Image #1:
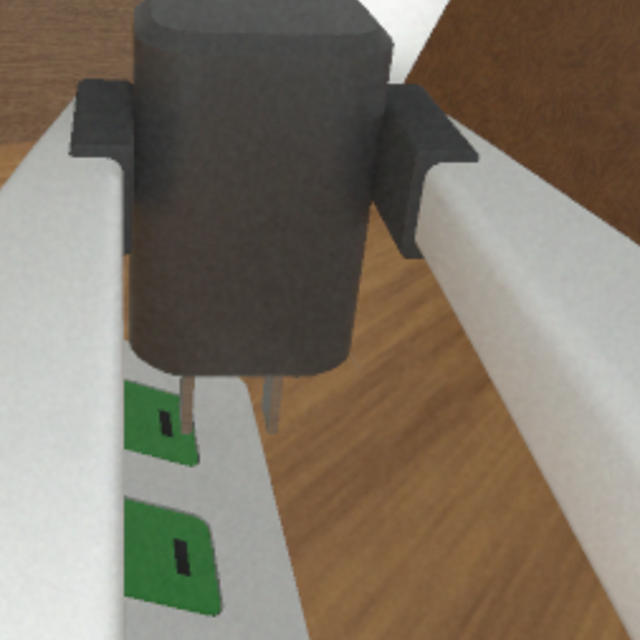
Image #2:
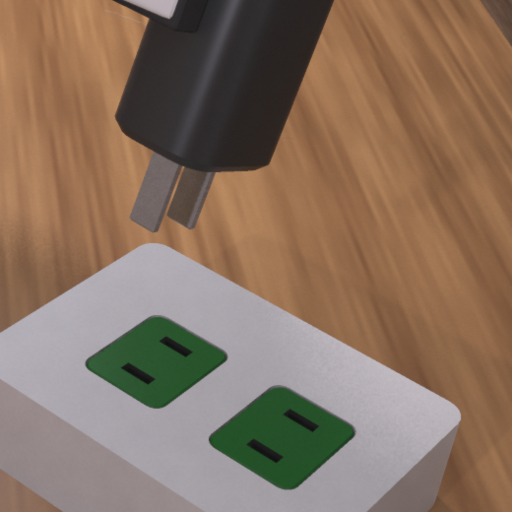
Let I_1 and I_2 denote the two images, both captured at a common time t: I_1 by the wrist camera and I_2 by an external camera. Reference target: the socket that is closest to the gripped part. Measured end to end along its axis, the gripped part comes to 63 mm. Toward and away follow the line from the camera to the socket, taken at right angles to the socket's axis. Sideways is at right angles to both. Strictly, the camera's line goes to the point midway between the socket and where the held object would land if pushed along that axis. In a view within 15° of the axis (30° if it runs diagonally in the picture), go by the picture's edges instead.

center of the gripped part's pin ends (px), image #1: (227, 421)
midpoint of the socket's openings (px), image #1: (147, 548)
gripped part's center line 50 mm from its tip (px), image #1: (251, 111)
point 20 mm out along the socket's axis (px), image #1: (194, 462)
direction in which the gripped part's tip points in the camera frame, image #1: [-0.02, 0.91, 0.41]
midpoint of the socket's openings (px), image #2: (157, 359)
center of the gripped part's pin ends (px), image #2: (161, 224)
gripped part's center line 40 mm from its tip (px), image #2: (233, 33)
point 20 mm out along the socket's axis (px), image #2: (168, 283)
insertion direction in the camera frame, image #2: [-0.10, 0.79, 0.60]
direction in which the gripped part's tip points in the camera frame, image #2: [-0.33, 0.88, 0.34]
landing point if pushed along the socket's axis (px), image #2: (144, 350)
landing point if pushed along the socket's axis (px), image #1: (146, 566)
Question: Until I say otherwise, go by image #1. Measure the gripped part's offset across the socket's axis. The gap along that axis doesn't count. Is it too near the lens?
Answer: Yes
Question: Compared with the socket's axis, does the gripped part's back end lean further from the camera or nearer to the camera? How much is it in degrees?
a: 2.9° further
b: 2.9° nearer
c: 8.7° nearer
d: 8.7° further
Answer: c
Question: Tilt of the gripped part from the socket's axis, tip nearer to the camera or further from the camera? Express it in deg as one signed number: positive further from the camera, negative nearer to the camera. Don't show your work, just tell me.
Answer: 8.7
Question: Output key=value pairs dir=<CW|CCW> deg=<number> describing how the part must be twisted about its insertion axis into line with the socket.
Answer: dir=CCW deg=2.5
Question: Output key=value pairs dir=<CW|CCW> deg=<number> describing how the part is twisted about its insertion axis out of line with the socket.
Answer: dir=CW deg=2.5
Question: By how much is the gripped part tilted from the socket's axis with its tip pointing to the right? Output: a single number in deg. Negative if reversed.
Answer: 18.9
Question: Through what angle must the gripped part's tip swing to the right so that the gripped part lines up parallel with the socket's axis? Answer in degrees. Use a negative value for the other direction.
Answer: -18.9
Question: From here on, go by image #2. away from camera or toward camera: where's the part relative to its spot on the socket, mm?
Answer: away from camera, 2.4 mm
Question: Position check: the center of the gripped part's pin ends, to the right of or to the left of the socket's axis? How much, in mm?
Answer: left, 2.8 mm
